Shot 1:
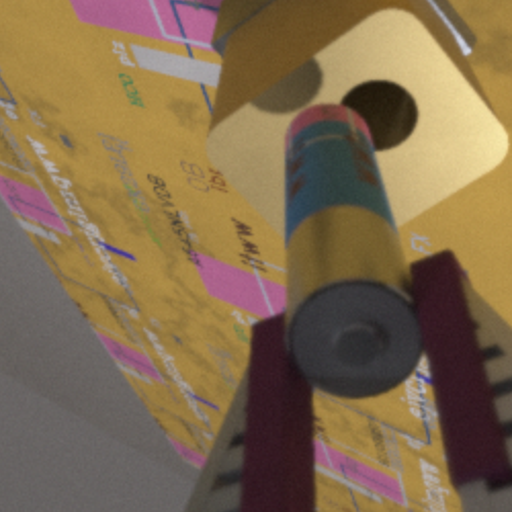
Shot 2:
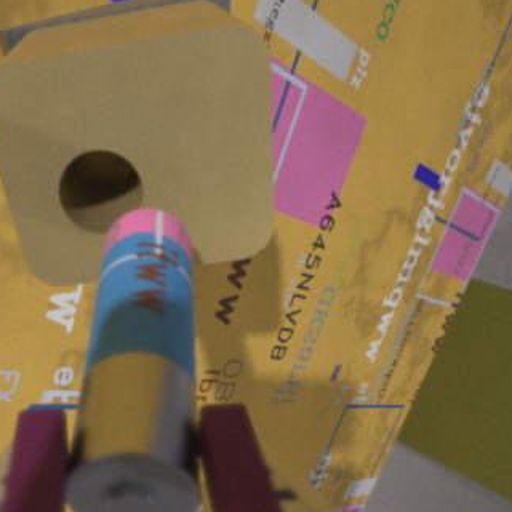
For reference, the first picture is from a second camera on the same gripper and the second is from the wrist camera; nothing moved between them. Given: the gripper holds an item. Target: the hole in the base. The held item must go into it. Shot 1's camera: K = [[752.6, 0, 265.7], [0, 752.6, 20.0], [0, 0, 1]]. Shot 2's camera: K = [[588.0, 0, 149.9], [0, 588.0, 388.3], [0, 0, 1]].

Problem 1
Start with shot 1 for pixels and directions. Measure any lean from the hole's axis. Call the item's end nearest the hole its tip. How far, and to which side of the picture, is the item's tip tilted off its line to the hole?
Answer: 2° to the left

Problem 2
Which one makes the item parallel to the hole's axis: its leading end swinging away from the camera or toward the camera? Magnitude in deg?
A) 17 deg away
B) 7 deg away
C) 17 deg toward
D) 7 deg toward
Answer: D

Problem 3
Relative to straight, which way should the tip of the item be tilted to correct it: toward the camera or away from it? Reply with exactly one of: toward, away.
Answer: toward

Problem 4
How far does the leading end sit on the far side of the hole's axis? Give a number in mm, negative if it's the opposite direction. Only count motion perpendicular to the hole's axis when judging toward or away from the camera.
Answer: -3.1

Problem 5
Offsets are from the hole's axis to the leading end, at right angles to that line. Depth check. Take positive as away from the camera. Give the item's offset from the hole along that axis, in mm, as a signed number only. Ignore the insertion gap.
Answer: -3.1

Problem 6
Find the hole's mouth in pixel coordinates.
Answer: (377, 116)

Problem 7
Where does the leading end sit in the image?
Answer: (327, 142)

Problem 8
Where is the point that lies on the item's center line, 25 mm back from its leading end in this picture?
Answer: (335, 197)

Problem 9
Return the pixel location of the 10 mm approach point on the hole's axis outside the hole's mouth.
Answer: (382, 138)

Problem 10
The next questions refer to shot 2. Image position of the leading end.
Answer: (148, 248)

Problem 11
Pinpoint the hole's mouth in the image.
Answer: (101, 193)

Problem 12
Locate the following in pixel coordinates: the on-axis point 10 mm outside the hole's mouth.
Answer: (99, 209)

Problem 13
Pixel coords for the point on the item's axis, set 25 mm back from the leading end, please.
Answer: (143, 318)

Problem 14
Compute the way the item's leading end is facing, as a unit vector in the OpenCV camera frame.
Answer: [0.03, -0.69, 0.73]

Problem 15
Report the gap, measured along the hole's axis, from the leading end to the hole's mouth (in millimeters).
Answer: 13.9

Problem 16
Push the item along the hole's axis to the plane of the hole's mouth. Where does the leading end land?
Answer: (146, 223)

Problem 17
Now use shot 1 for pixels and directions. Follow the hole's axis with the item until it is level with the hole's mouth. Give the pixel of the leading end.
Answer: (324, 111)
